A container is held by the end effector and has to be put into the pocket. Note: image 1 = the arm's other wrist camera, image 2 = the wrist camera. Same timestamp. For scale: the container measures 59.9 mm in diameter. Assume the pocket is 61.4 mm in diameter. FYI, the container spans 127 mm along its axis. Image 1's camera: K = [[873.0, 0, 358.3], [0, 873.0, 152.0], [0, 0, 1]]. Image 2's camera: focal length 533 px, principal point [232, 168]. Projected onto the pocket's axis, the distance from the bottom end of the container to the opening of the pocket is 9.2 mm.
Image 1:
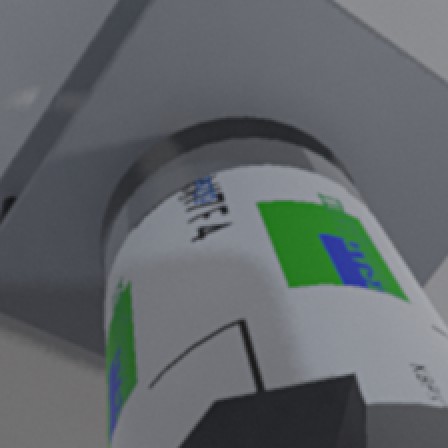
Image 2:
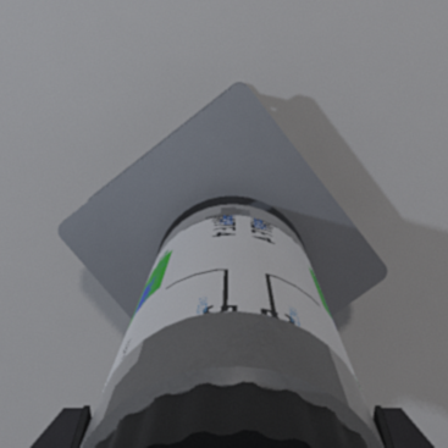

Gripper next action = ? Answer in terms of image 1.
It's lined up and straight, so guide it straight in.
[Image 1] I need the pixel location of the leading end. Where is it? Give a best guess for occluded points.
[242, 259]
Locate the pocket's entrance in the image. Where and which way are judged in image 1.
[236, 240]
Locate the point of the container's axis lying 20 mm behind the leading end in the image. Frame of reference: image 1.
[257, 305]
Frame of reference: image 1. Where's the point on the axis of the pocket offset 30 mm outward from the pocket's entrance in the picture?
[257, 307]
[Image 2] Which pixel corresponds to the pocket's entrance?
[232, 269]
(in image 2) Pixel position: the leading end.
[232, 278]
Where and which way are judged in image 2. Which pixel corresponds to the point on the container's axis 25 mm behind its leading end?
[232, 306]
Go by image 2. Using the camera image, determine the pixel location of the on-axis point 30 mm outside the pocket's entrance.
[231, 301]
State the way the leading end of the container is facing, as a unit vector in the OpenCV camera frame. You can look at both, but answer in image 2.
[0.00, -0.18, 0.98]
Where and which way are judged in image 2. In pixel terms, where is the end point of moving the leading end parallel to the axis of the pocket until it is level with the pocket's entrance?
[232, 269]
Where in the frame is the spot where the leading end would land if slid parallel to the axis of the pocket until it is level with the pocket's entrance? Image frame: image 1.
[236, 240]
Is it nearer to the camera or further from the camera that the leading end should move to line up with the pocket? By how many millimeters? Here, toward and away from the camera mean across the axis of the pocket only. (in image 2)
0.1 mm further
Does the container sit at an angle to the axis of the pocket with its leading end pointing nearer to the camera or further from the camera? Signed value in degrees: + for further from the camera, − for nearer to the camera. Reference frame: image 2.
0
